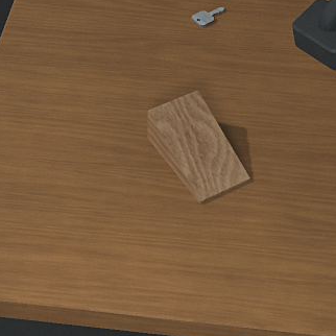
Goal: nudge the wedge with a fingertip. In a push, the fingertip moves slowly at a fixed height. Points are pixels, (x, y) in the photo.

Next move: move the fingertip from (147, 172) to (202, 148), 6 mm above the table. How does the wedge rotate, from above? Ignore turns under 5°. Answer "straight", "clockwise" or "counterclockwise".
counterclockwise
